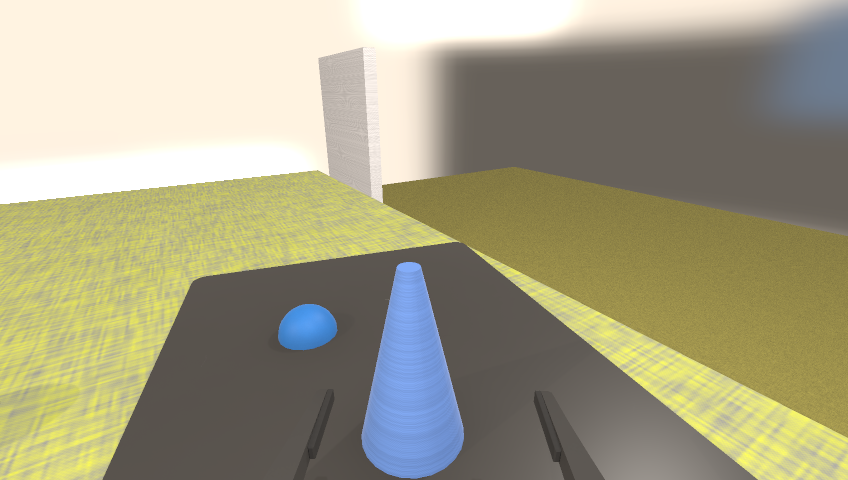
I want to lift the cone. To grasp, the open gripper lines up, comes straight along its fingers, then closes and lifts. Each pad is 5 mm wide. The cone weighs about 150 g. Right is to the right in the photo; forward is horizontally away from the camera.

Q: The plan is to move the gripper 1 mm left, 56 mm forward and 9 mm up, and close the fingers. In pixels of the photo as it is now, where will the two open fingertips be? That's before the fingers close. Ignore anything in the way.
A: [354, 300] and [505, 300]

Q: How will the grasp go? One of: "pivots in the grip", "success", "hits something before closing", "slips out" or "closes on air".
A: closes on air
